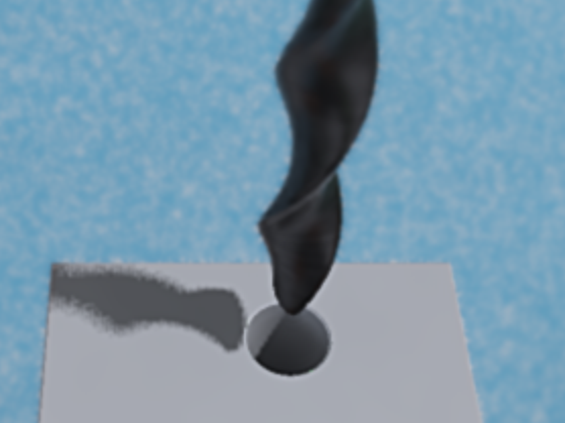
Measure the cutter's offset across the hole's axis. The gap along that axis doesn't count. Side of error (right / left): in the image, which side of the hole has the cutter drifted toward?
Left

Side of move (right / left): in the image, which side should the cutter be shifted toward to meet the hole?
Right

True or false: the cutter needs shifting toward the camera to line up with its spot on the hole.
True

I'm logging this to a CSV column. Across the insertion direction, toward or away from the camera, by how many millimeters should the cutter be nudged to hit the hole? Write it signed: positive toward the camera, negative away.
0.7

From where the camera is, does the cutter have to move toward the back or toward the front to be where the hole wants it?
front
